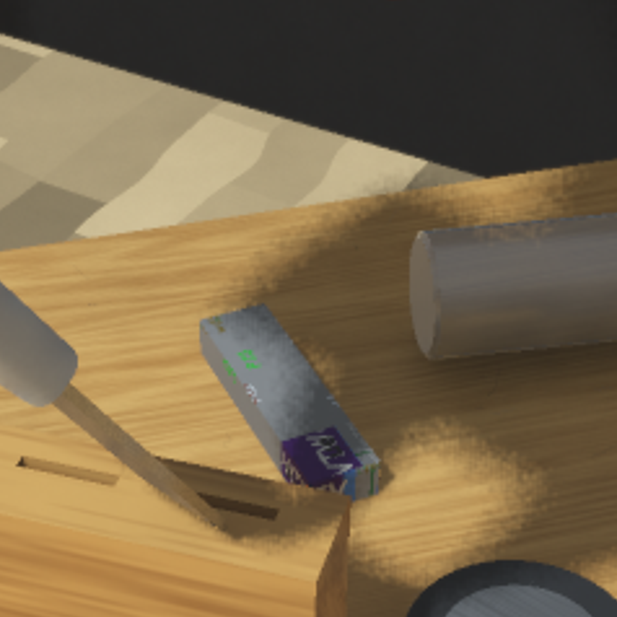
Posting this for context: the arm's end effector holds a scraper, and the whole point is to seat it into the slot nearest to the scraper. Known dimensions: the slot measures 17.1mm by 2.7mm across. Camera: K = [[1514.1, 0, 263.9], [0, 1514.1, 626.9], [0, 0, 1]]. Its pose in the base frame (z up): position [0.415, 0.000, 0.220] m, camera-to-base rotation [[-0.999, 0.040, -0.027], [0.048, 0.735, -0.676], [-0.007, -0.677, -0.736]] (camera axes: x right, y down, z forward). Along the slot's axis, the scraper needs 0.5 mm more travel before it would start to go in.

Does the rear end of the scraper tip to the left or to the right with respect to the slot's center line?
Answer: left
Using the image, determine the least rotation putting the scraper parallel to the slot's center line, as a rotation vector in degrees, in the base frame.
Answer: [24, -22, 0]
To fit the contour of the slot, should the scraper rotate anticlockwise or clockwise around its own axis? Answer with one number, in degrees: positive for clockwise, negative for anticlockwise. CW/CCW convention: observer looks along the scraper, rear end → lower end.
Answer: -25
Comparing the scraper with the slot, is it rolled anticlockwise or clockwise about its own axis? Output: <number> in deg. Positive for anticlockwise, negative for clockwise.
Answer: -25
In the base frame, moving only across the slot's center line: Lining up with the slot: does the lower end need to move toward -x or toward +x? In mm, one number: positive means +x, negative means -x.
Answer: -3.8
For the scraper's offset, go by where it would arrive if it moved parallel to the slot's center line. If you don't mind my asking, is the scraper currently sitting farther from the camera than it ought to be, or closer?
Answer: closer
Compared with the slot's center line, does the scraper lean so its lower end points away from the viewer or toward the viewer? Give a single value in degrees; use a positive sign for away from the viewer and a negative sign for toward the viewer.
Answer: 25
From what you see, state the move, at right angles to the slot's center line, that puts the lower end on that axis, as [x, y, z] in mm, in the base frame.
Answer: [-3.8, -2.8, 0.0]
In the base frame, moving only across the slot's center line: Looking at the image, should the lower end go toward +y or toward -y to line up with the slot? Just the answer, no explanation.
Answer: -y
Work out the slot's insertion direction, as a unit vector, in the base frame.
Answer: [0.00, 0.00, -1.00]
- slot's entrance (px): (225, 504)
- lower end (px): (202, 514)
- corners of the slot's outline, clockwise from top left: (177, 488), (279, 509), (274, 520), (171, 498)
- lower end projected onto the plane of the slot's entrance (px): (202, 517)
